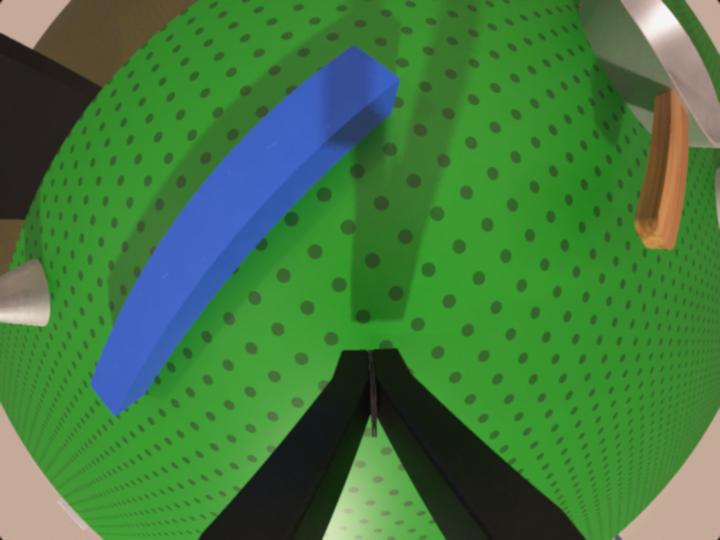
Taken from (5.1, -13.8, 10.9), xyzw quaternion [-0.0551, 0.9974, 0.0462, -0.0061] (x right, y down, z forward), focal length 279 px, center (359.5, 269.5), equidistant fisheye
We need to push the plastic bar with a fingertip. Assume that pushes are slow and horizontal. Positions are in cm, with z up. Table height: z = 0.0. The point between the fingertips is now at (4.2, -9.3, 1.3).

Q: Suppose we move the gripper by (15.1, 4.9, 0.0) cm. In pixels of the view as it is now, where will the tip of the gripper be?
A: (100, 389)

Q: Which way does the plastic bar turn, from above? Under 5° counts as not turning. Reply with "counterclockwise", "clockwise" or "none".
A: clockwise

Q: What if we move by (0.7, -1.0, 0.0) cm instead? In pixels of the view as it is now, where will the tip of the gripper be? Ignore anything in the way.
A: (354, 341)

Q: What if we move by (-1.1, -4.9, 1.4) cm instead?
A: (427, 238)

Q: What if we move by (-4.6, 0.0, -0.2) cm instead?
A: (480, 371)

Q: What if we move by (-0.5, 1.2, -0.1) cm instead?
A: (377, 396)
